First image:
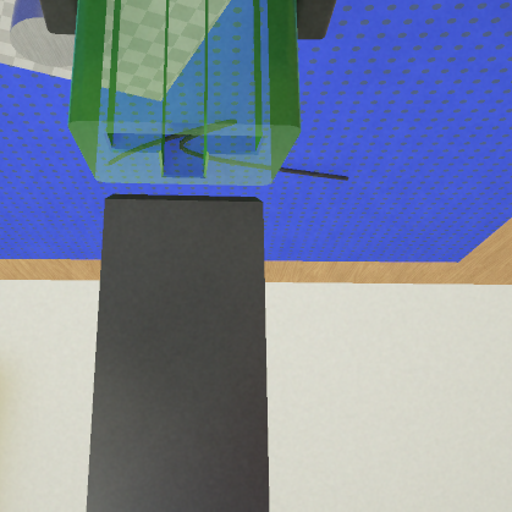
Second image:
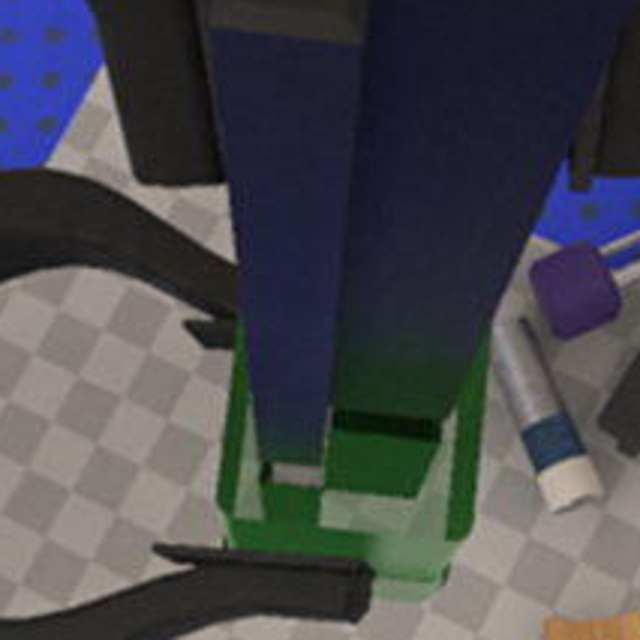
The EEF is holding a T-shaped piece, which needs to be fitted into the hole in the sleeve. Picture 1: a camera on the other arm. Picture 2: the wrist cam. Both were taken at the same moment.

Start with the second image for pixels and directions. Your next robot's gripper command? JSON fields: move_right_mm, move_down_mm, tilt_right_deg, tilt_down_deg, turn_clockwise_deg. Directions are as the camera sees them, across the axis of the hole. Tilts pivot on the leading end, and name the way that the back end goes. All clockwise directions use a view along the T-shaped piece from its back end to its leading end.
{"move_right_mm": 0.0, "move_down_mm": 0.2, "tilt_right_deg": 0, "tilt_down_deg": 0, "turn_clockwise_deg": 0}
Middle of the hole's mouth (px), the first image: x=183, y=158
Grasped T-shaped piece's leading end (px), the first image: x=183, y=210
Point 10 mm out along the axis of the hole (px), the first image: x=182, y=214
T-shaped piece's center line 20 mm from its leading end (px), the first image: x=181, y=331
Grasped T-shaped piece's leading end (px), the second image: x=359, y=385
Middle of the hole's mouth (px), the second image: x=356, y=403
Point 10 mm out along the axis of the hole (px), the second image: x=359, y=385
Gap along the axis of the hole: 0.93 cm
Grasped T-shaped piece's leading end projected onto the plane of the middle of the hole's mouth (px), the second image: x=357, y=402
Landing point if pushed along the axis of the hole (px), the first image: x=184, y=158
